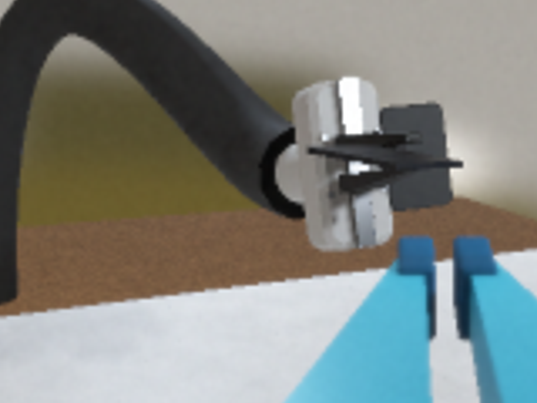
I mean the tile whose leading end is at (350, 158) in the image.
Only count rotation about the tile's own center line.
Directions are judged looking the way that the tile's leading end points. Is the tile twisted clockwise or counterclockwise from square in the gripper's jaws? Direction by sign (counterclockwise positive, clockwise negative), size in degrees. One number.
16
